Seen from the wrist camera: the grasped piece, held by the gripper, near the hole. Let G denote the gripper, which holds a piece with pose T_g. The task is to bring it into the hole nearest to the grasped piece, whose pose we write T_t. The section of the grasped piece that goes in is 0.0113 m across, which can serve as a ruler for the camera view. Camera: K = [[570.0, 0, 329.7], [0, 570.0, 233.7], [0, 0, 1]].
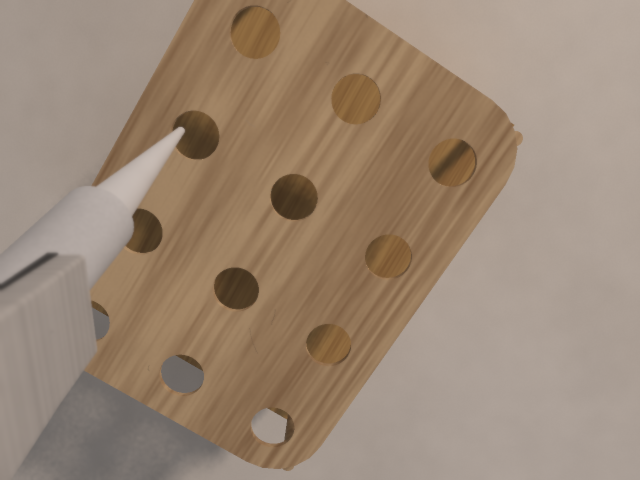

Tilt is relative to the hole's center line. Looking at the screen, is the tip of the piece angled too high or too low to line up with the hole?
Too high
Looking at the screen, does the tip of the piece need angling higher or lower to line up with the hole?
Lower
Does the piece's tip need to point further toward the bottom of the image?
Yes
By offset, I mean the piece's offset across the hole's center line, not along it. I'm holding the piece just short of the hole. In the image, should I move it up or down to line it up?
down
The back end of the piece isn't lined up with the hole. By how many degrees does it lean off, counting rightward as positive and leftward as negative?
-7°
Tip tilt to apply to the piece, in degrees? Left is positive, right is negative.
+7°
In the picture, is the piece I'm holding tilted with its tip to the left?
No
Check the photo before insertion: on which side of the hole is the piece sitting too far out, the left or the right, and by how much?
The left, 1 mm
